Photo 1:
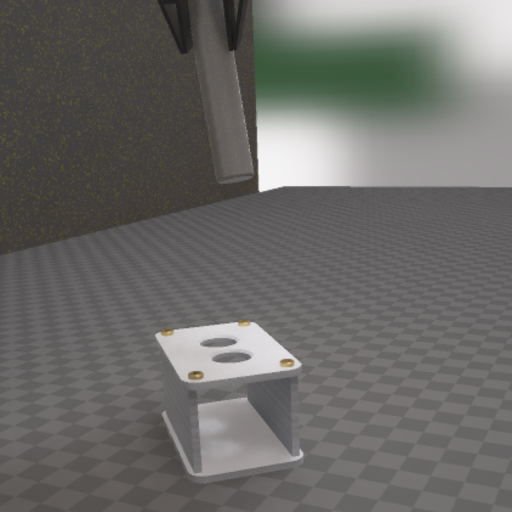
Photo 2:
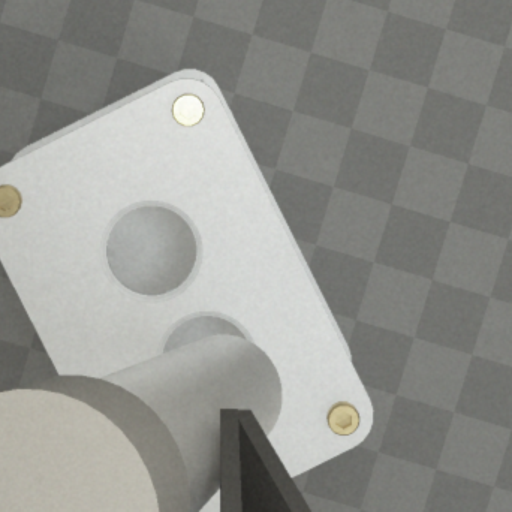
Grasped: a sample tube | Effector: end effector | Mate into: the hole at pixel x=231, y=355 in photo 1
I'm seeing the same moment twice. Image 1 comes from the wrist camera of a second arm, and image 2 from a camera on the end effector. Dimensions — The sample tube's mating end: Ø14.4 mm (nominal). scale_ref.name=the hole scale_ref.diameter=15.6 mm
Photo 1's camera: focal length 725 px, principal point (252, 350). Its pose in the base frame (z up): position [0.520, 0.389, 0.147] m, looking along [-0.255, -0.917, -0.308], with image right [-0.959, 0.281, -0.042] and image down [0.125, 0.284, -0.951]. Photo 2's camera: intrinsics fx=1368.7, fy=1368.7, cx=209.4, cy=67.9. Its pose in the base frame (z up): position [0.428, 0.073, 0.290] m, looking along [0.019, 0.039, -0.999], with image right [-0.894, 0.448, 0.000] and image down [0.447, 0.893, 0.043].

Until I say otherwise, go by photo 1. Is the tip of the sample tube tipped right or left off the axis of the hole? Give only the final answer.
Right

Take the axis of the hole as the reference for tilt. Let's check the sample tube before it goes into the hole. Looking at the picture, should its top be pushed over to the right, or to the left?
Right

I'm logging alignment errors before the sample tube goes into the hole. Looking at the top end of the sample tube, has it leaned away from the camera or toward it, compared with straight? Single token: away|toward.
away

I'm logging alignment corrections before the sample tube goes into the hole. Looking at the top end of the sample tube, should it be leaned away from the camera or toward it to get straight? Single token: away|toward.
toward

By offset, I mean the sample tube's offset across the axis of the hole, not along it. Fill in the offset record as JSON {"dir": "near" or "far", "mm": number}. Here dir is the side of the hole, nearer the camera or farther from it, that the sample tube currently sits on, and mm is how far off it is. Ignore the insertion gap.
{"dir": "far", "mm": 12}

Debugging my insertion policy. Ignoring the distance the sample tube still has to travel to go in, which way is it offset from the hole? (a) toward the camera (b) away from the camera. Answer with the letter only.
b
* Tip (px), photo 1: (235, 180)
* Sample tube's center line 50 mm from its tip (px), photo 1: (212, 44)
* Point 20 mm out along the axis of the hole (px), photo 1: (228, 306)
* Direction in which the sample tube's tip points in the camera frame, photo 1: [0.17, 0.98, 0.11]
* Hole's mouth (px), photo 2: (207, 362)
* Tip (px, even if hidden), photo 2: (225, 393)
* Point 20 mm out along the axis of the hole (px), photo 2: (206, 395)
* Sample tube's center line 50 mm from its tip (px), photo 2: (138, 452)
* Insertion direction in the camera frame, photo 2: [0.00, -0.04, 1.00]
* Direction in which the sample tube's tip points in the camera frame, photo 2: [0.16, 0.13, 0.98]
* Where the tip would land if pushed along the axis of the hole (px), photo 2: (220, 285)
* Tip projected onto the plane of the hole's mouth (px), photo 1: (243, 345)

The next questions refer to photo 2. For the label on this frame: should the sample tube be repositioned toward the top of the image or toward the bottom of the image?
Bottom

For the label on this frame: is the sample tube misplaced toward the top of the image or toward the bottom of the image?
Top
